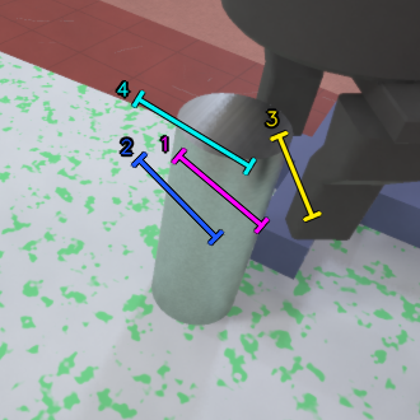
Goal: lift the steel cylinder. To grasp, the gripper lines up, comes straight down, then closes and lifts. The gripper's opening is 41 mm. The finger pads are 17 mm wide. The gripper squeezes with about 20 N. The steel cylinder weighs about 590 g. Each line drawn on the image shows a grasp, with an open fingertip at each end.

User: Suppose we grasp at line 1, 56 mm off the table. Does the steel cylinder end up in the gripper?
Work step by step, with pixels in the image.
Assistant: Open fingertips: (179, 156) and (261, 225)
Way in: clear.
The fingers overlap it by 27 mm from their tips.
Width at the pads: 33 mm
Once gripped, the pads press on it head-on.
Weight: about 590 g
Center of mass: (210, 220), 0 mm horizontally from the middle of where it's gripped
The pads can hold that.
Answer: Yes.
